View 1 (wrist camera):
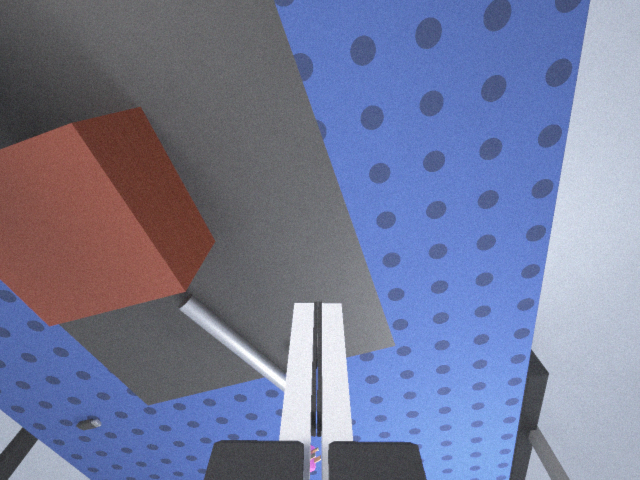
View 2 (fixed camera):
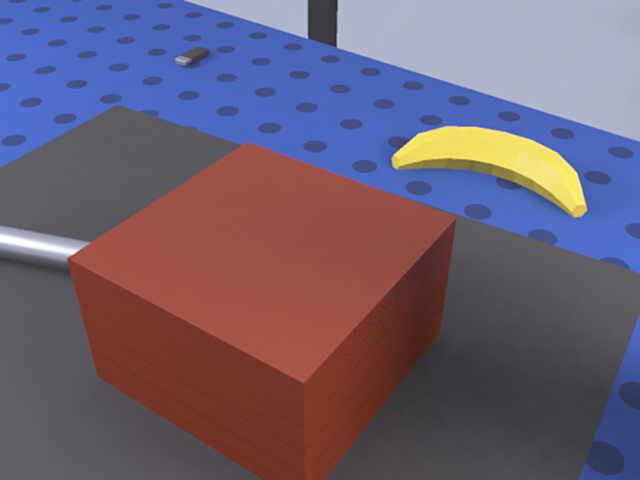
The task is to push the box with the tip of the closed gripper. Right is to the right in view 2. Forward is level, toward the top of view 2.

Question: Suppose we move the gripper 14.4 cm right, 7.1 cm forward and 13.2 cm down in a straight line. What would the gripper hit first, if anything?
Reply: The box
